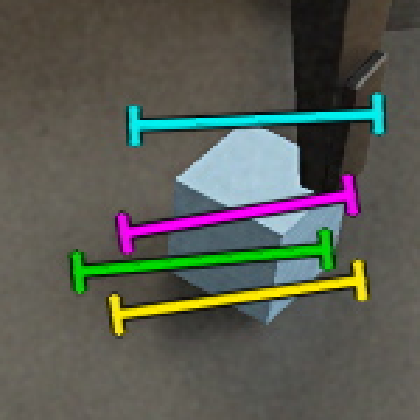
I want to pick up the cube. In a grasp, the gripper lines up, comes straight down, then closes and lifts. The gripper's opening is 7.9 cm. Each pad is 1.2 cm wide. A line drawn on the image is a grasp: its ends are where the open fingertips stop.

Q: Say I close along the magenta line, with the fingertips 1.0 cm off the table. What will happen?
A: It slips out as the fingers close.
